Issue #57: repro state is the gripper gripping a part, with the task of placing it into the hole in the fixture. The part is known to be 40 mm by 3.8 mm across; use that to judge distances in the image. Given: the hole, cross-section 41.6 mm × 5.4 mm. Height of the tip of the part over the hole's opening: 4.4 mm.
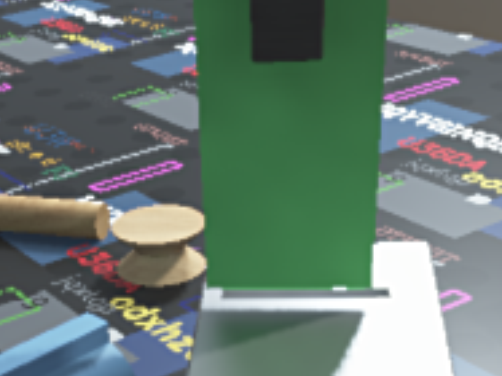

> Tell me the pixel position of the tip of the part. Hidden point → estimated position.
x=289, y=285
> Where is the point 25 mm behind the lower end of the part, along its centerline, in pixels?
x=289, y=189
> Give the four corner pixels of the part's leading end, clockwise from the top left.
x=208, y=282, x=371, y=280, x=372, y=288, x=207, y=289
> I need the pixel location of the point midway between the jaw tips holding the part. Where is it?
x=288, y=47
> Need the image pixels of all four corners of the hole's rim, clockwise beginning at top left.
x=222, y=289, x=389, y=288, x=390, y=298, x=221, y=299
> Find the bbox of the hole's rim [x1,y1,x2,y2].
[221, 288, 390, 299]
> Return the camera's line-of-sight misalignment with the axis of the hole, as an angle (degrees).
63.2
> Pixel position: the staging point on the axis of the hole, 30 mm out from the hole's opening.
x=306, y=178
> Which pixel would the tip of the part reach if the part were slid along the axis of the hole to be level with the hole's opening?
x=288, y=301
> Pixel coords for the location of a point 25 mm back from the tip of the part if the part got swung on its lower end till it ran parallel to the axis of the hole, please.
x=289, y=187
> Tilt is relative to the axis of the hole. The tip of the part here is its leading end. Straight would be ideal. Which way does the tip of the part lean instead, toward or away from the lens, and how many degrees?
Away from the lens, 2.4°
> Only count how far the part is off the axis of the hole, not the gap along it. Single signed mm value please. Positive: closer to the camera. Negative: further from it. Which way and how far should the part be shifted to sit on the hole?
-4.0
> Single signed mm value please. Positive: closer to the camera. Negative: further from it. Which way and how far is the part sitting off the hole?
4.0
